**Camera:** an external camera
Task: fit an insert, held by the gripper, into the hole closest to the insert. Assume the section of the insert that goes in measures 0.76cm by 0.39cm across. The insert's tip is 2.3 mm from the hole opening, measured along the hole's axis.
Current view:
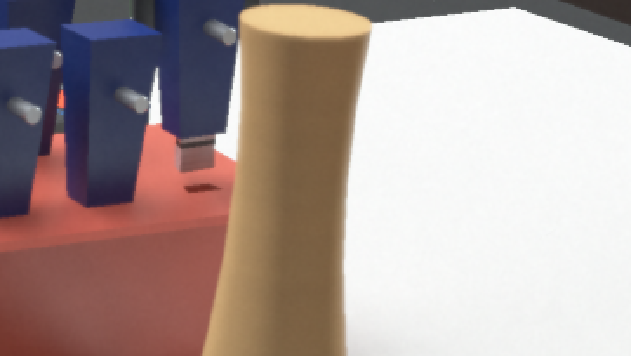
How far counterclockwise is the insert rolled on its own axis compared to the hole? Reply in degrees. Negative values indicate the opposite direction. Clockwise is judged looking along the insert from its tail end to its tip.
-3
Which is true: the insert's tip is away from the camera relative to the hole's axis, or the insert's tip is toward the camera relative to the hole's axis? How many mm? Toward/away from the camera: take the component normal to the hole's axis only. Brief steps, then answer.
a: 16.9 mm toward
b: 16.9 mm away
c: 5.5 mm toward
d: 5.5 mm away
Tip at (192, 168), hole at (200, 188)
Gap along the axis ≈ 2.3 mm
Pushed straight in, it lands at (191, 179)
Its miss has a component of 8.2 px away from the camera
Scale that way ≈ 1.5 px/mm
Offset = 8.2 / 1.5 = 5.5 mm
Answer: d
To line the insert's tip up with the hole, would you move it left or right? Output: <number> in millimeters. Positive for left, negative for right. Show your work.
Tip at (192, 168), hole at (200, 188)
Gap along the axis ≈ 2.3 mm
Pushed straight in, it lands at (191, 179)
Its miss has a component of 10.1 px left
Scale that way ≈ 5.12 px/mm
Offset = 10.1 / 5.12 = 2.0 mm
Answer: -2.0
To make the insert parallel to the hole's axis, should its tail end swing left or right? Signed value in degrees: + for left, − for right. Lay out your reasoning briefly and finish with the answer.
Tip at (192, 168)
30 mm back along its center line: (197, 21)
If it were straight, that would be at (204, 20)
The difference has a component of 6.6 px left
At about 5.19 px/mm, that's 6.6 / 5.19 = 1.3 mm
Its tail end leans asin(1.3 / 30) = 2° that way, so its tip points right
Answer: -2
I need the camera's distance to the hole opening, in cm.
53.7 cm
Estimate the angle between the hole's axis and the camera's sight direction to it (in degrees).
73°
